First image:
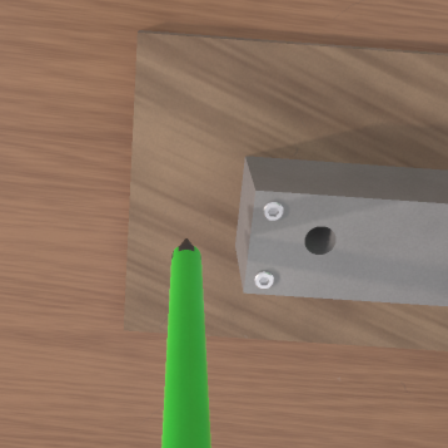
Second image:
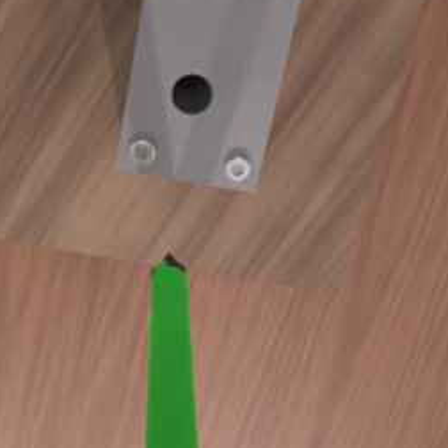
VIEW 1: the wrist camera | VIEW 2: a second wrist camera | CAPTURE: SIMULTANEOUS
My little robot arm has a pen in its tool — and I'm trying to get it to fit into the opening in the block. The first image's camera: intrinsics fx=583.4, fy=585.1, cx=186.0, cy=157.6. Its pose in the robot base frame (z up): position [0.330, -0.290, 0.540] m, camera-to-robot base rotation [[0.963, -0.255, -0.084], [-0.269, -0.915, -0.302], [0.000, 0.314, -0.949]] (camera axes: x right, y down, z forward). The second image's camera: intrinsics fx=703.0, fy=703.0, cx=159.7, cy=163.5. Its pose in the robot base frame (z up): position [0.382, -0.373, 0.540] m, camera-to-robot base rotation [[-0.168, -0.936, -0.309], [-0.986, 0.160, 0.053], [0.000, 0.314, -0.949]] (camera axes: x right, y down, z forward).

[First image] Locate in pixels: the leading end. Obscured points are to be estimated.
(186, 239)
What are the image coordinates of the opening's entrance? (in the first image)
(320, 240)
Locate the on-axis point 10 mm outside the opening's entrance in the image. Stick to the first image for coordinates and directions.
(328, 256)
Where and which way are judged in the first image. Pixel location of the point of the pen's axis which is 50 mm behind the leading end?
(186, 345)
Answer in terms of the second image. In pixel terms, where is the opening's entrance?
(192, 94)
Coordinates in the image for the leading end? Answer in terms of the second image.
(169, 254)
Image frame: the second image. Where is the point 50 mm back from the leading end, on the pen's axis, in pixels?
(170, 380)
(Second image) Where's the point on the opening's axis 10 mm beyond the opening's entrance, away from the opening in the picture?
(194, 104)
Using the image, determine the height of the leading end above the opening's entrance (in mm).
1.1 mm
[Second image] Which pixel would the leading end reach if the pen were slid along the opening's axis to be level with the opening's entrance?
(169, 252)
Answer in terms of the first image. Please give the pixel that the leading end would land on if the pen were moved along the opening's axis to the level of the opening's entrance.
(186, 237)
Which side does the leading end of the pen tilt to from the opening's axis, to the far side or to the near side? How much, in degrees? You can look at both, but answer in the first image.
0°
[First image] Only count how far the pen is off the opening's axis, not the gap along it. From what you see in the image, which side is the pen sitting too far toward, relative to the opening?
The left
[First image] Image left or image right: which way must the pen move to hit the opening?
Image right
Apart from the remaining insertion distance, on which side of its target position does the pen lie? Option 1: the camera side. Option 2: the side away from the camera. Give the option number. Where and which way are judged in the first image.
1
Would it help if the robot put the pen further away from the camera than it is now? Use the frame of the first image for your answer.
Yes
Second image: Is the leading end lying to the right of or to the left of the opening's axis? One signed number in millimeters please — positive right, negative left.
-8.3
